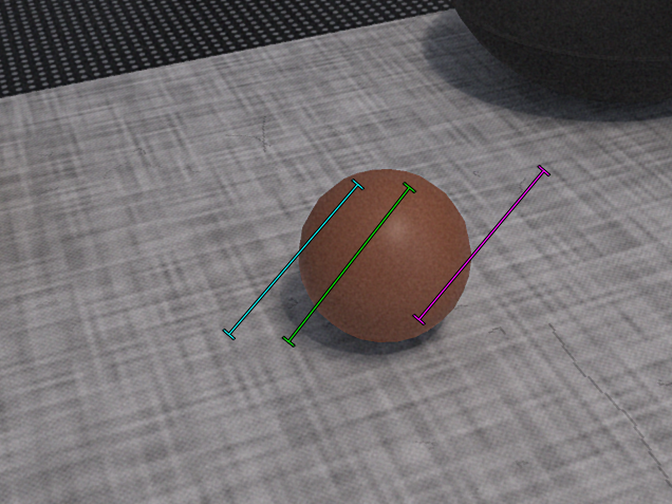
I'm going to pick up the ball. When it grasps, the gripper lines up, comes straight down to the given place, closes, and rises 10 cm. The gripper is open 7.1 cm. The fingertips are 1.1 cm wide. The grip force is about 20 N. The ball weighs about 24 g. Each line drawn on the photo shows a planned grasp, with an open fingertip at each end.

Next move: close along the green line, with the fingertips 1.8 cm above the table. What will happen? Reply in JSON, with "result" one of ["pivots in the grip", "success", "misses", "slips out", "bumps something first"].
{"result": "success"}
